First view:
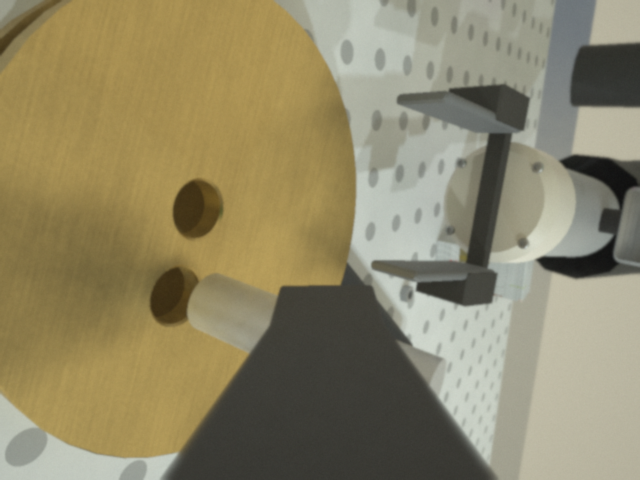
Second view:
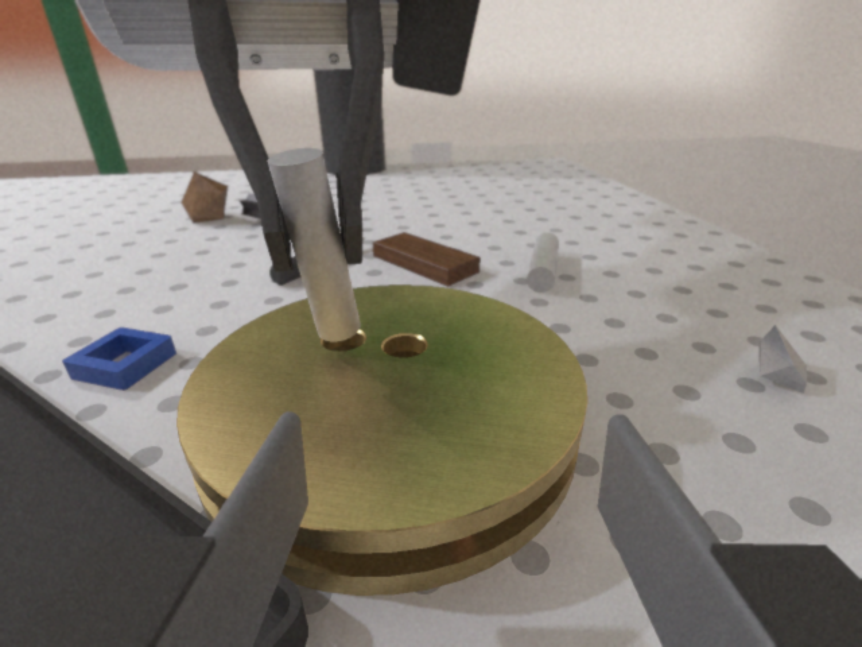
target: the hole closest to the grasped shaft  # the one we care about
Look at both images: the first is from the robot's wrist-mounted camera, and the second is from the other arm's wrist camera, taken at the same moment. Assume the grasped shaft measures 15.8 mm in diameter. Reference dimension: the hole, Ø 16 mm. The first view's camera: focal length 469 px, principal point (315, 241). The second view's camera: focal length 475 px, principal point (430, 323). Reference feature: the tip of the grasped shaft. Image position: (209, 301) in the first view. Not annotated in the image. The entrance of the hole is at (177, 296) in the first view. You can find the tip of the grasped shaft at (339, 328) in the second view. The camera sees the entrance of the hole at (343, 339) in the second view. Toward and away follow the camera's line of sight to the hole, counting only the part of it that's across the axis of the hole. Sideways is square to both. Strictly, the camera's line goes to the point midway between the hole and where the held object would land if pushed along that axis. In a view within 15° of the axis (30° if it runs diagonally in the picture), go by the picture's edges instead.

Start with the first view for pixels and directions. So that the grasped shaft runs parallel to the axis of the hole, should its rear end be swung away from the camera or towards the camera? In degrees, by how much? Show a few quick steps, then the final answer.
Tip at (209, 301)
10 mm back along its center line: (237, 313)
If it were straight, that would be at (234, 310)
The difference has a component of 3.9 px away from the camera
At about 2.63 px/mm, that's 3.9 / 2.63 = 1.5 mm
Its rear end leans asin(1.5 / 10) = 9° that way, so its tip points towards the camera
So: Towards, 9°
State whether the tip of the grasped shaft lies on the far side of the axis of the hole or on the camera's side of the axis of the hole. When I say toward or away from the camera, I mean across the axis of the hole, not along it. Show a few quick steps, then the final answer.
The first view: tip at (209, 301), hole at (177, 296)
The second view: tip at (339, 328), hole at (343, 339)
Let g be the gap along the axis, d the offset away from the first view's camera, and s the offset downward in the first view
s ≈ -1.7 mm
In the first view it looks 8.1 mm out along the axis: 0.65 g + 0.76 d + 0.01 s = 8.1
In the second view it looks 4.3 mm out along the axis: 0.86 g - 0.41 d + 0.3 s = 4.3
Solving: g = 7.6 mm, d = 4.2 mm
So: Far side
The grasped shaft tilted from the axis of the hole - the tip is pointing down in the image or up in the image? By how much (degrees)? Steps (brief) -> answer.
Tip at (209, 301)
10 mm back along its center line: (237, 313)
If it were straight, that would be at (234, 310)
The difference has a component of 1.0 px down in the image
At about 3.95 px/mm, that's 1.0 / 3.95 = 0.3 mm
Its rear end leans asin(0.3 / 10) = 2° that way, so its tip points up in the image
So: Up, 2°
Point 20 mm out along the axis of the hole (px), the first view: (227, 315)
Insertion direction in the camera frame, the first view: [-0.79, -0.18, 0.59]
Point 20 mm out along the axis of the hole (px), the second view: (338, 292)
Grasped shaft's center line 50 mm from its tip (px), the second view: (305, 197)
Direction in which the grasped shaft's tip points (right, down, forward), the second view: [0.09, 0.80, 0.59]
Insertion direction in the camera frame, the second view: [0.01, 0.87, 0.49]
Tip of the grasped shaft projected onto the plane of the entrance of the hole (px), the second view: (341, 345)
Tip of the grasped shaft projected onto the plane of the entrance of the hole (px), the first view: (191, 294)
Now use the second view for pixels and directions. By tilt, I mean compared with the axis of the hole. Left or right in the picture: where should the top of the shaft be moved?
Right
